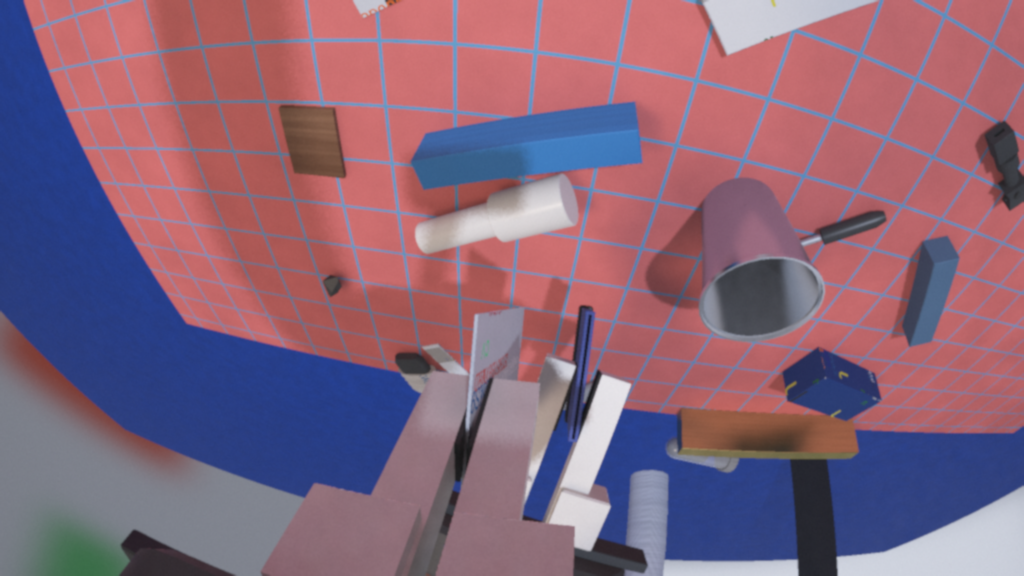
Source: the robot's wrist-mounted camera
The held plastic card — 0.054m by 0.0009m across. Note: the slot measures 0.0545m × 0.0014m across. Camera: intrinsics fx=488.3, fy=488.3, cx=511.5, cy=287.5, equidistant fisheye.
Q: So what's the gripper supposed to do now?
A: Swing the held plastic card's rear end 3° right, pivoting on its tip. Shift the held plastic card 27.3 mm right and 3.5 mm down in the image. Then push it straight in.
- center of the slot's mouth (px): (582, 378)
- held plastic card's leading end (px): (517, 369)
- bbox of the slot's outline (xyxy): [571, 316, 591, 437]
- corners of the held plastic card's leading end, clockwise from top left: (522, 309), (524, 310), (513, 427), (511, 427)
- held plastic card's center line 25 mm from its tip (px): (507, 379)
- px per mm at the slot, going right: 2.4
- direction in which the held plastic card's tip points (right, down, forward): [0.16, 0.02, 0.99]
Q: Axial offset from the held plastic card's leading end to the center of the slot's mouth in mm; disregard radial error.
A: Hard to tell when looking along the axis: roughly 0 to 12 mm. A side view would settle it.
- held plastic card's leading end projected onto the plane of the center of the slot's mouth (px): (517, 369)
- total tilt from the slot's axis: 3°
